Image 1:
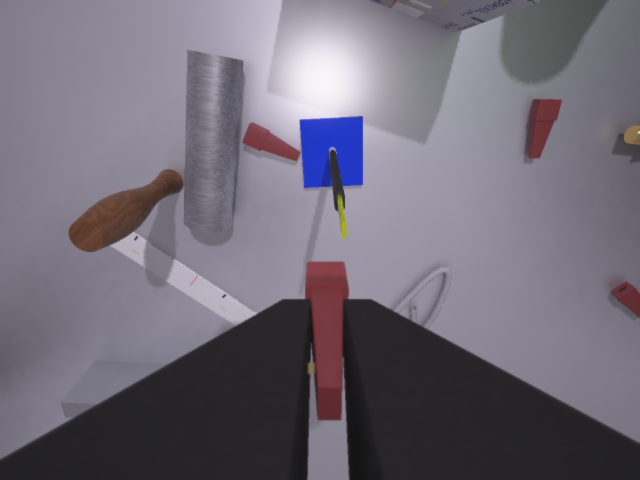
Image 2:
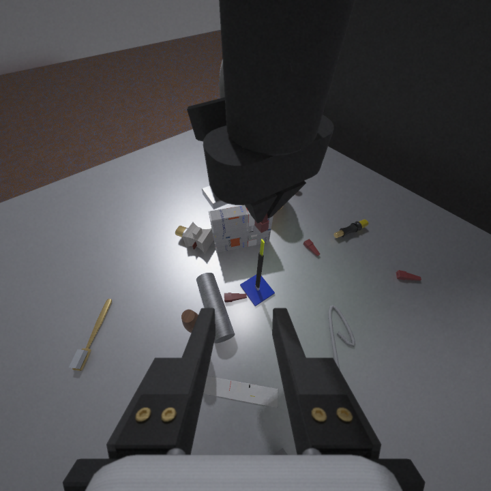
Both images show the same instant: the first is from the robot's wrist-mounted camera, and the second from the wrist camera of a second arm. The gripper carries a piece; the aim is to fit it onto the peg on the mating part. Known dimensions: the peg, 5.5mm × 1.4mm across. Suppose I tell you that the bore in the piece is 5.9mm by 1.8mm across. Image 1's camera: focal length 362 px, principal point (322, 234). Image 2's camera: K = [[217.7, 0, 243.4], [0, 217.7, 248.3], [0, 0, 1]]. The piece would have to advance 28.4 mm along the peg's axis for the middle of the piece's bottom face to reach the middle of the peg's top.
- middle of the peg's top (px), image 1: (343, 230)
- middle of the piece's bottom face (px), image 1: (325, 286)
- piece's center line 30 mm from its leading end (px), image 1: (328, 382)
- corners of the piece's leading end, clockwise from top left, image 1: (306, 260), (345, 260), (343, 310), (307, 310)
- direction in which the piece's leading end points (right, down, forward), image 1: [-0.01, -0.34, 0.94]
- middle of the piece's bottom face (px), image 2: (261, 227)
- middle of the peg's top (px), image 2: (262, 240)
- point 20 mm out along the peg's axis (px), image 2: (264, 229)
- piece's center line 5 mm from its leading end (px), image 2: (261, 223)
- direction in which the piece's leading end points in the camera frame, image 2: [0.02, 0.60, 0.80]
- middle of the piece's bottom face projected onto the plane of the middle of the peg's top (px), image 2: (259, 244)
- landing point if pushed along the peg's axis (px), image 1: (324, 236)

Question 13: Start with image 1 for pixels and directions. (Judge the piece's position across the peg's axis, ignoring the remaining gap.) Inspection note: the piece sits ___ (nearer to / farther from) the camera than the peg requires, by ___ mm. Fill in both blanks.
Farther from, 2 mm

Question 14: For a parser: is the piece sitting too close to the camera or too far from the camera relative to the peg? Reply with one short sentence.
It is too far from the camera.

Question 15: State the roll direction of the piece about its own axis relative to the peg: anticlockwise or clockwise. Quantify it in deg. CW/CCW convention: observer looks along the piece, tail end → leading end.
clockwise, 2.8°

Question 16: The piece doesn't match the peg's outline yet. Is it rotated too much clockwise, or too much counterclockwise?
It's rotated too much clockwise.

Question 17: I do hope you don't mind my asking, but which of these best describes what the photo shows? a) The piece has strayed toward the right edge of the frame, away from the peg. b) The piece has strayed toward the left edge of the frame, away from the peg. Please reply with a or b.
b

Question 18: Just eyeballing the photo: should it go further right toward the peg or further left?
It should go further right.

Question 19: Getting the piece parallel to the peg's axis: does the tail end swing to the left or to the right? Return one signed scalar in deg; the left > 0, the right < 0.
0.5

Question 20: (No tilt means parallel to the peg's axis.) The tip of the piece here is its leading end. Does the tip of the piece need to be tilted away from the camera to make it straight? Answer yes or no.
no

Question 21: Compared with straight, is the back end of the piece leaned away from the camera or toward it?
Toward the camera

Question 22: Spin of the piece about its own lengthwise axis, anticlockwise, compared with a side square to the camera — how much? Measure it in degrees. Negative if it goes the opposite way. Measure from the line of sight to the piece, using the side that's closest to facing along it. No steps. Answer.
-1.8
